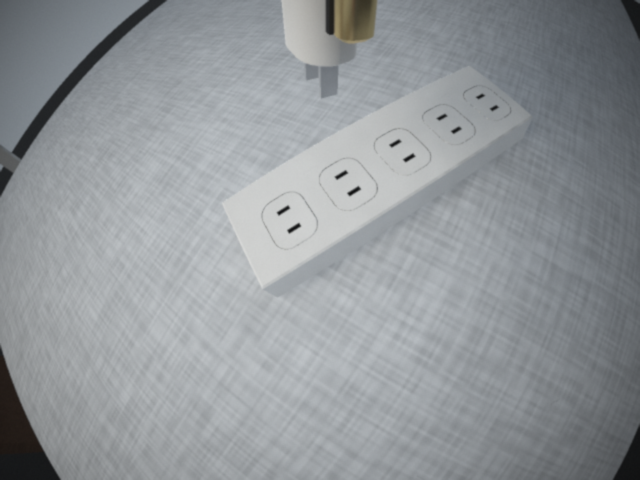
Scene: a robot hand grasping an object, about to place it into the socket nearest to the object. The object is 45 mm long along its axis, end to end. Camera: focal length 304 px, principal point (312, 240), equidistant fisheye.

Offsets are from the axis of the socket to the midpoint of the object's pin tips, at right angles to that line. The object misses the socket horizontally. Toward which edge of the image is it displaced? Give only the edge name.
left
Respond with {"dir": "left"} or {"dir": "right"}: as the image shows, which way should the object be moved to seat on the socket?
{"dir": "right"}
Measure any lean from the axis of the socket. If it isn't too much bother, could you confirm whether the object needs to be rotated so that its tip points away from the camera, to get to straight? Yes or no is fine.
Yes
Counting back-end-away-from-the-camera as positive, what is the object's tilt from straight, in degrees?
4.1 degrees
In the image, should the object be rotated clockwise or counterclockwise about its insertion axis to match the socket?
counterclockwise
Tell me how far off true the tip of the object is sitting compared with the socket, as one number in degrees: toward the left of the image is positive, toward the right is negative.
12.0°
